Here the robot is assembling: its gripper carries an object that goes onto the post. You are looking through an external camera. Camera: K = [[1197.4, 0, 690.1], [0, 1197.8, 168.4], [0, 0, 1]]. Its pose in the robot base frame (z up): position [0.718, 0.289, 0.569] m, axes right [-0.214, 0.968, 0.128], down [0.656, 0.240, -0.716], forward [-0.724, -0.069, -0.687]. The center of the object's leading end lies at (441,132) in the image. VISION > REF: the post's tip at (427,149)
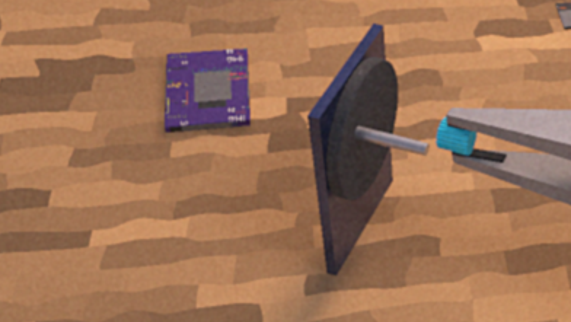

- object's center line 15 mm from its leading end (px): (467,138)
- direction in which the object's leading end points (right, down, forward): [-0.97, -0.24, 0.07]
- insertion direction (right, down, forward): [-0.97, -0.24, 0.07]
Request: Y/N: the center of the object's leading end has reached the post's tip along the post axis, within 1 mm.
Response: no
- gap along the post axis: 6 mm
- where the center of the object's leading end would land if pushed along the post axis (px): (431,130)
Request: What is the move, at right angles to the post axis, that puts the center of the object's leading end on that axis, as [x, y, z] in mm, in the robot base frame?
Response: [7.7, 0.0, -8.5]
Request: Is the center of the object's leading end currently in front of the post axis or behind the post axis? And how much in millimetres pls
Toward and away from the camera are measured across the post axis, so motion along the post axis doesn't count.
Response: Hard to tell from this view: somewhere between 3 mm in front and 9 mm behind. A closer look or another angle would help.
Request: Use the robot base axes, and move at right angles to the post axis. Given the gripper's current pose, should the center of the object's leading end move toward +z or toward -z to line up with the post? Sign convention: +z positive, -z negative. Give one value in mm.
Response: -9
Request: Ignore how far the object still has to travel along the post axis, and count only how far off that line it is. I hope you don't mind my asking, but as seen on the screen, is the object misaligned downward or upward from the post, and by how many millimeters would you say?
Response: Upward, 11 mm
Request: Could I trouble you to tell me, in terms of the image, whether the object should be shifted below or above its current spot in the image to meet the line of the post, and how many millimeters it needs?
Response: Below, 11 mm
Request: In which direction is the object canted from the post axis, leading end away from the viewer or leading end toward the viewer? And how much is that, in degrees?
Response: 0 degrees
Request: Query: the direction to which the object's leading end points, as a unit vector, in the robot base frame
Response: [0.00, -1.00, 0.00]
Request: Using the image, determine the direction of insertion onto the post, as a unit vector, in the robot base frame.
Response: [0.00, -1.00, 0.00]
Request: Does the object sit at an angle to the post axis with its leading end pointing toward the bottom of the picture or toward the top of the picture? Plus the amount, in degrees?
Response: 0 degrees
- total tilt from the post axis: 0 degrees
